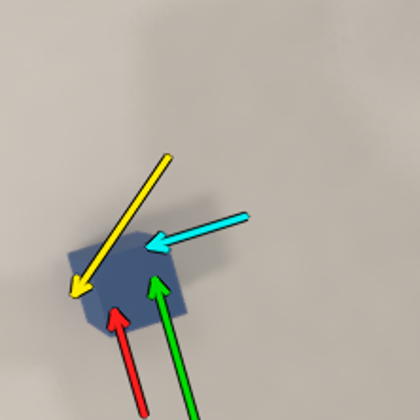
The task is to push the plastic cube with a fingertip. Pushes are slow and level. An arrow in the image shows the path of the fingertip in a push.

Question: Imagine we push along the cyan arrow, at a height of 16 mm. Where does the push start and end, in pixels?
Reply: From [245, 216] to [149, 246]

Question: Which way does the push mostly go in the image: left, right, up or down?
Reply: left

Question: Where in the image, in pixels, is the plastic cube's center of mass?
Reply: [124, 282]

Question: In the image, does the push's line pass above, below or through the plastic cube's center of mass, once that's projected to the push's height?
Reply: Above it

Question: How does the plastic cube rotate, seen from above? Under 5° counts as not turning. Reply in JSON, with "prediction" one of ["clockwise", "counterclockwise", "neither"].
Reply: {"prediction": "counterclockwise"}
